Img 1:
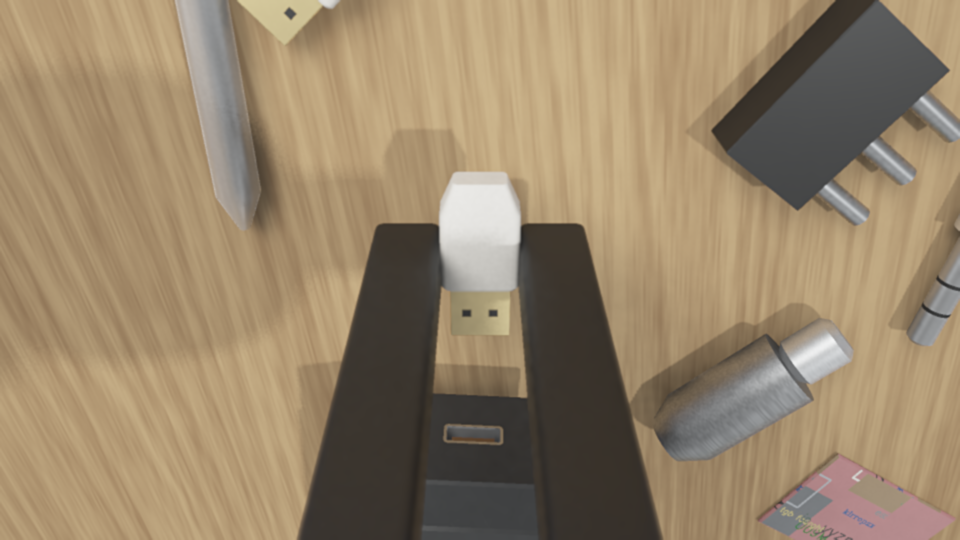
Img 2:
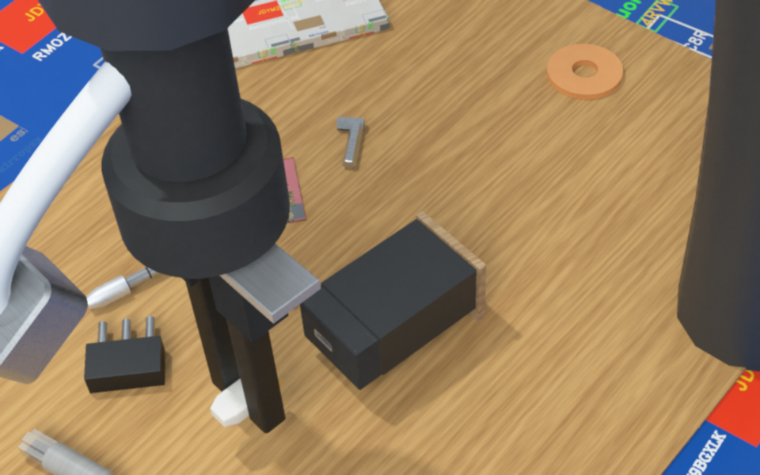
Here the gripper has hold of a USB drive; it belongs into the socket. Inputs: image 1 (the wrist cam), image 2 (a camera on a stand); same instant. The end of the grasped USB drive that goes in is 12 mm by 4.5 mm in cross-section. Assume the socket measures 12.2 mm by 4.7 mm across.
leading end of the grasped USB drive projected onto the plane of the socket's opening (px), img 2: (323,340)
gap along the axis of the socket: 29.0 mm
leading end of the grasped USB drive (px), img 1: (480,329)
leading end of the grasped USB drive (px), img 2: (274,374)
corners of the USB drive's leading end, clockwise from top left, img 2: (265,363), (282,378), (283,384), (267,369)
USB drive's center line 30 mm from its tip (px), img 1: (480,198)
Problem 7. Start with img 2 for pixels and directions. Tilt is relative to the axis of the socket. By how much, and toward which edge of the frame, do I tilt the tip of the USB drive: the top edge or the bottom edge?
2° toward the bottom edge
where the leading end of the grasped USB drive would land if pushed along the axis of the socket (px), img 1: (473,434)
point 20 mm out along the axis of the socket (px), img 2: (289,363)
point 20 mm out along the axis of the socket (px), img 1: (477,364)
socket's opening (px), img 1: (473,434)
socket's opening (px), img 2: (323,340)
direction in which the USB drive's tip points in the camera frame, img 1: [0.00, 0.86, 0.52]
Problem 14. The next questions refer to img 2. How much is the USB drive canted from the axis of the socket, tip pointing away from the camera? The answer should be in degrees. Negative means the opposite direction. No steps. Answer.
+2
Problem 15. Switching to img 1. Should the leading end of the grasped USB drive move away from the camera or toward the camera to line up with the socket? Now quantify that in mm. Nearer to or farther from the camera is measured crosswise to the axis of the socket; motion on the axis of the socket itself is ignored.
0.0 mm
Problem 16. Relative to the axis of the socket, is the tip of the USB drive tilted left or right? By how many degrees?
right, 3°
